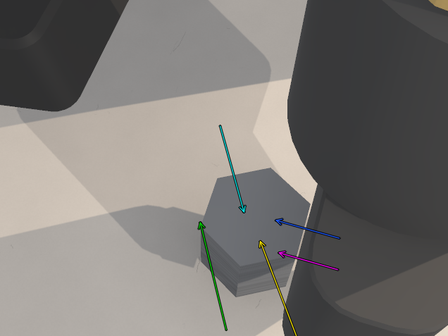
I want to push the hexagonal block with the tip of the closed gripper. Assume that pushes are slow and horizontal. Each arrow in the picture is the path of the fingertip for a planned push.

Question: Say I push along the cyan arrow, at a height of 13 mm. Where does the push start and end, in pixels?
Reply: From [220, 125] to [243, 212]

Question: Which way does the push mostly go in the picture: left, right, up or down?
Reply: down

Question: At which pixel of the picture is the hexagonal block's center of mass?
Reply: [252, 234]

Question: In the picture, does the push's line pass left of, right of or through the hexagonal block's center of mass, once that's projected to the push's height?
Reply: Through it

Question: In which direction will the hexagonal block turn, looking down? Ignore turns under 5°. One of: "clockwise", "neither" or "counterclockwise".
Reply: neither
